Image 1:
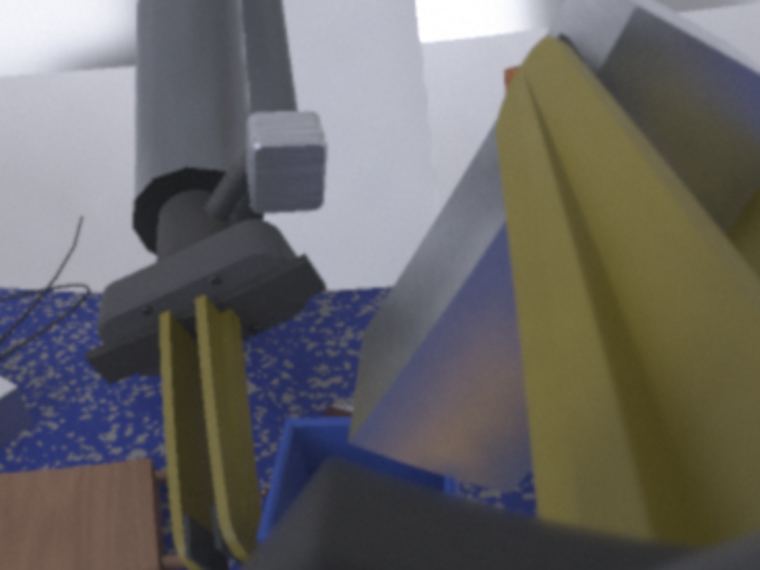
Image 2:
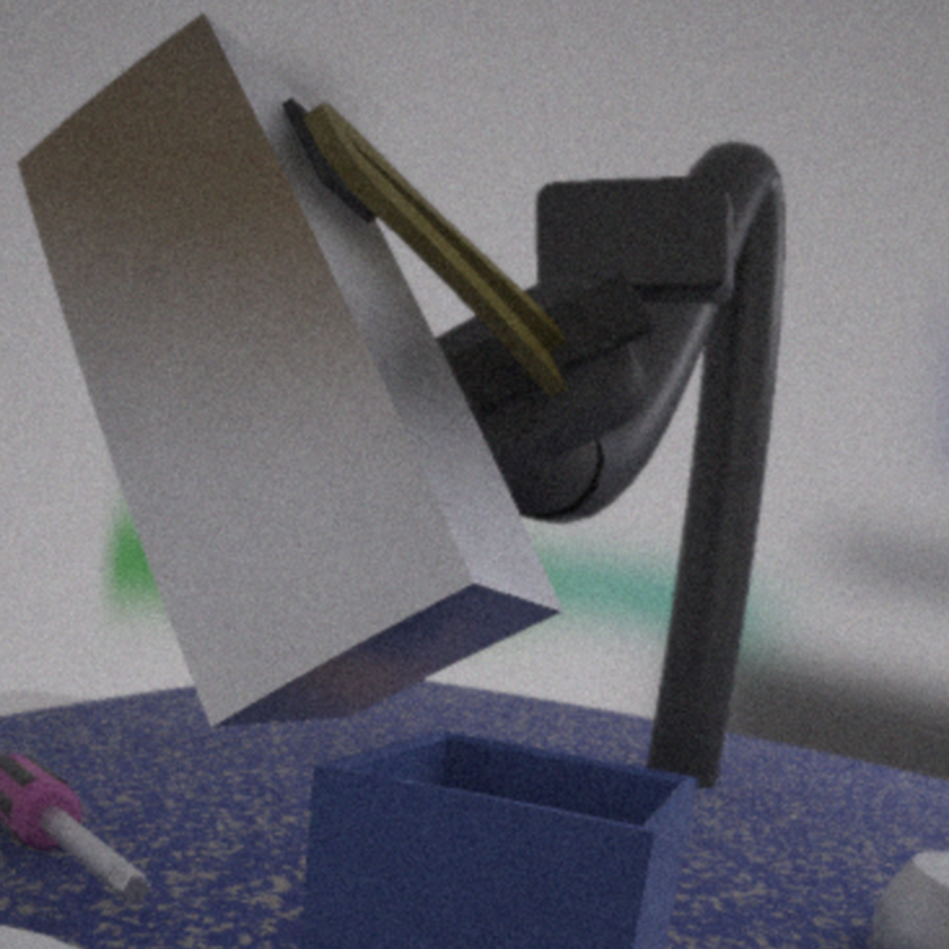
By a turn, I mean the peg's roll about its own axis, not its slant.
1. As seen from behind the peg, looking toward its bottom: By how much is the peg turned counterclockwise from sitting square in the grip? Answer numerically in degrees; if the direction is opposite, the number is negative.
0

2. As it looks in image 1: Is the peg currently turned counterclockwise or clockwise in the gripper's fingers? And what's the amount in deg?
0 degrees

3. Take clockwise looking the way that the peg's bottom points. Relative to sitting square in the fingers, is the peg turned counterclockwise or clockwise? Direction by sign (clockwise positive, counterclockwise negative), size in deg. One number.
0
